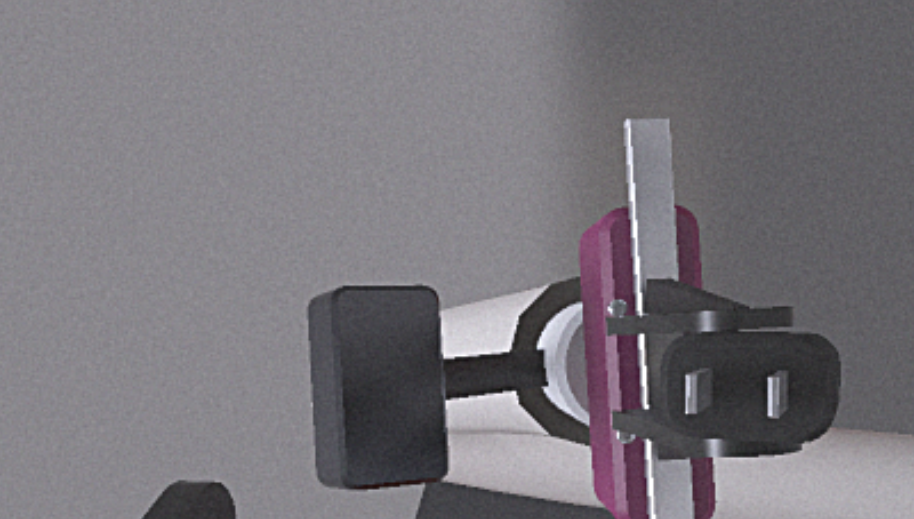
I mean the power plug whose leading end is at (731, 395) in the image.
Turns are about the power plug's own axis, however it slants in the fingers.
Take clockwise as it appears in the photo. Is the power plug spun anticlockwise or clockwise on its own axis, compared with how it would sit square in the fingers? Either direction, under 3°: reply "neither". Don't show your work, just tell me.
clockwise
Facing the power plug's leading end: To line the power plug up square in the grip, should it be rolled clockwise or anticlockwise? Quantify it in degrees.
anticlockwise, 5°
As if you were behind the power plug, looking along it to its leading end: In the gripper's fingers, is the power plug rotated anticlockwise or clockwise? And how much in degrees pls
anticlockwise, 5°
